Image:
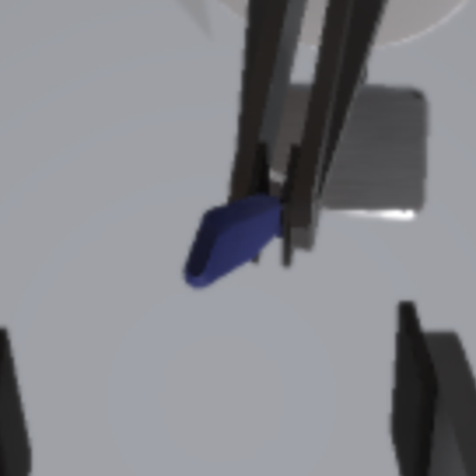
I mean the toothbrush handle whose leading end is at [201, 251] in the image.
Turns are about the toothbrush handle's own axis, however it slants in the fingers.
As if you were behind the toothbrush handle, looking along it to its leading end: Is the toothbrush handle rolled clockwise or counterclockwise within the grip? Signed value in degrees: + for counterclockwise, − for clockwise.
15
